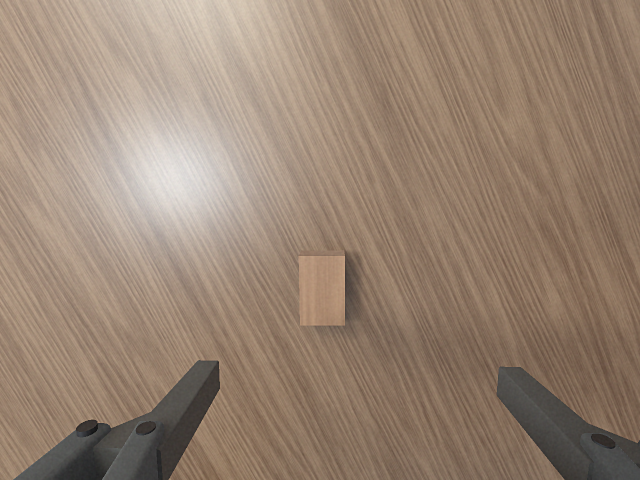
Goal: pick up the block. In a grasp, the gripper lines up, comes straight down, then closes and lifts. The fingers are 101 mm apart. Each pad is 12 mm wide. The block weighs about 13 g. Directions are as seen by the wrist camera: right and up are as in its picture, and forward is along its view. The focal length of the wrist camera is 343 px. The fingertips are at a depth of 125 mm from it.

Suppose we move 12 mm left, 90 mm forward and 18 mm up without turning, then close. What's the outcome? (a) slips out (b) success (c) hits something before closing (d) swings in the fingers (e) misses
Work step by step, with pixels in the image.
Open fingertips: (242, 289) and (403, 292)
Their height above the table: 6 mm
Way in: clear.
The fingers overlap it by 12 mm from their tips.
Width at the pads: 26 mm
Once gripped, the pads press on it head-on.
Weight: about 13 g
Center of mass: (322, 286), 4 mm horizontally from the middle of where it's gripped
The pads can hold that.
Answer: b
